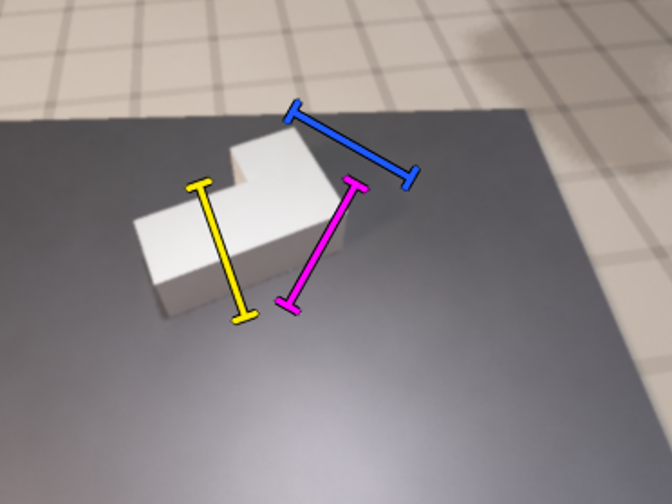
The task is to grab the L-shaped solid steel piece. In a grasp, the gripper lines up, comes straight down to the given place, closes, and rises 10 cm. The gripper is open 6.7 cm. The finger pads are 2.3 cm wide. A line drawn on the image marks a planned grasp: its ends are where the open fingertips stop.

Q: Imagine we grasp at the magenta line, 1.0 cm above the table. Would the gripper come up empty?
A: Yes.
